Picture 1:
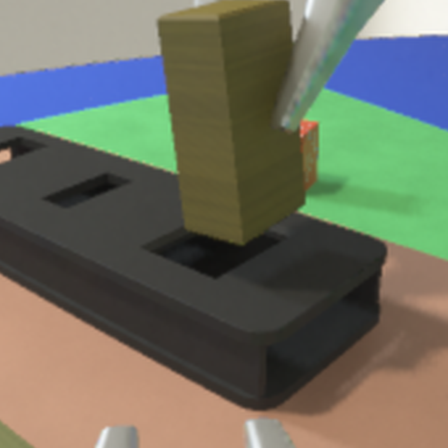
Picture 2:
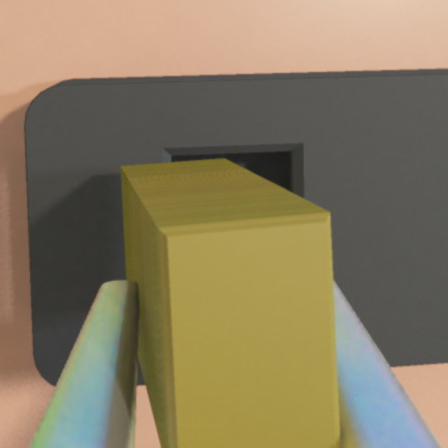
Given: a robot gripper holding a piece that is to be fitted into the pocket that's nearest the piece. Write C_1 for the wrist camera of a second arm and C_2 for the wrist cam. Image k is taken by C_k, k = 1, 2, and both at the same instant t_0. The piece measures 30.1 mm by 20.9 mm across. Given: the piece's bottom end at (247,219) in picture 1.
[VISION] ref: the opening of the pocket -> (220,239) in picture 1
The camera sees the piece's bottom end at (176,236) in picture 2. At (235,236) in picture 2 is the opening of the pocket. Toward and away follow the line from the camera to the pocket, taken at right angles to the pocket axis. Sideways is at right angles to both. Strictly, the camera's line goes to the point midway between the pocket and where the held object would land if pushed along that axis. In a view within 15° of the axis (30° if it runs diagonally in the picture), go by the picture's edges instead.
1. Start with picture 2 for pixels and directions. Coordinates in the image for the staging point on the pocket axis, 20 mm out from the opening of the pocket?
(250,263)
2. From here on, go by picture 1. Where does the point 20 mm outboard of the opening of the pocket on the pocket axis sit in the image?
(219,179)
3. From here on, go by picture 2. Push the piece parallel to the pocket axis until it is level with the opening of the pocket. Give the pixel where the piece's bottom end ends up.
(172,221)
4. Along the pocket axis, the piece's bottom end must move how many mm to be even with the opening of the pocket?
12 mm
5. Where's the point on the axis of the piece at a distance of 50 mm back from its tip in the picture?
(232,317)
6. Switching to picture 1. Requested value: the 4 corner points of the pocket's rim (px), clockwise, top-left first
(148,246), (225,209), (290,231), (215,274)
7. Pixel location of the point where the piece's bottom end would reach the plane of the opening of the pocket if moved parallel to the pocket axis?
(246,256)
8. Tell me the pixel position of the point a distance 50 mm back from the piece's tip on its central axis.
(228,48)
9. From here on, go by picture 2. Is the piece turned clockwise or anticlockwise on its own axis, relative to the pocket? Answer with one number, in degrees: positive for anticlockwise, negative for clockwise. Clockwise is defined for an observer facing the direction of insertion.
1.1
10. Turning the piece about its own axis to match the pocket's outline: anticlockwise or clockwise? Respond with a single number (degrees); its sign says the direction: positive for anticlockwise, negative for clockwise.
-1.1
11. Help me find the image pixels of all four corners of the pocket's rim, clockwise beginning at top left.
(171,157), (294,152), (297,313), (176,320)
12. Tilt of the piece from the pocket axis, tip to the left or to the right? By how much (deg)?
Left, 5.5°
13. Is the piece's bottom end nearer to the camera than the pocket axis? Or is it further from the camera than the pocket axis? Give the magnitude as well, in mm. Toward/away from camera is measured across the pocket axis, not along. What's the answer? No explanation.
Nearer, 8 mm
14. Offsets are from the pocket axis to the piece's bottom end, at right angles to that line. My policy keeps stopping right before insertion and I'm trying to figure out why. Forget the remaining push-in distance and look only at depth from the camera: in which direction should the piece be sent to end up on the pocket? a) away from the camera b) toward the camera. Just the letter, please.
a
